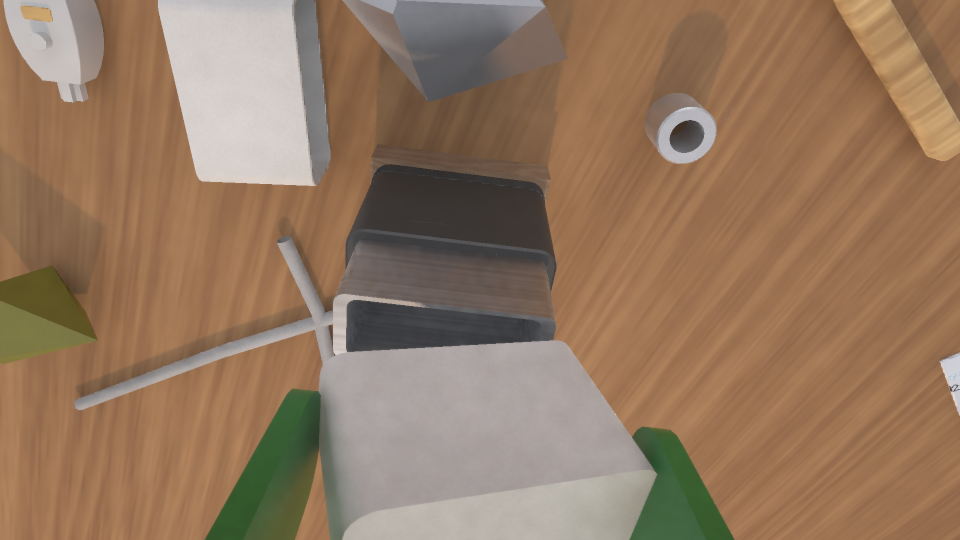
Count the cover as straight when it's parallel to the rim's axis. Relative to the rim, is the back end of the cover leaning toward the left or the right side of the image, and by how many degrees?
Toward the right side, 19 degrees
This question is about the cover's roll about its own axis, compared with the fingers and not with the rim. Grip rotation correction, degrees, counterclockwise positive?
+3°
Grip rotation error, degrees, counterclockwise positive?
-3°
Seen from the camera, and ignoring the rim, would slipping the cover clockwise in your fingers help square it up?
No
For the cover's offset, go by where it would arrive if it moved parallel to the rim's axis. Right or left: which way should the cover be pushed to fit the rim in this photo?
It should be pushed to the left.
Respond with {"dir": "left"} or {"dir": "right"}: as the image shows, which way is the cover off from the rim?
{"dir": "right"}
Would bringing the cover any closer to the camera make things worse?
No
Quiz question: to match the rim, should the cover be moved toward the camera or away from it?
Toward it
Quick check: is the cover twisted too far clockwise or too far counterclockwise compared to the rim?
clockwise
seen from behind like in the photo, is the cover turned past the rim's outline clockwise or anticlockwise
clockwise
